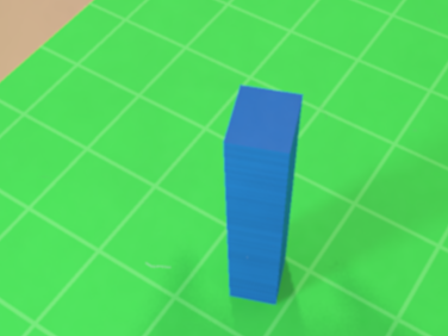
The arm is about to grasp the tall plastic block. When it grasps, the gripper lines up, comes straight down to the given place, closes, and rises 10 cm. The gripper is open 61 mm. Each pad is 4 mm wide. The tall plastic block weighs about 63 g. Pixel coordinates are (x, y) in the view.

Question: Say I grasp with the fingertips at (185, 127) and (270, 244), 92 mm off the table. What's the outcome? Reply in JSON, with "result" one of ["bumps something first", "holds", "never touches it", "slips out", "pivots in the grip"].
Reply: {"result": "slips out"}
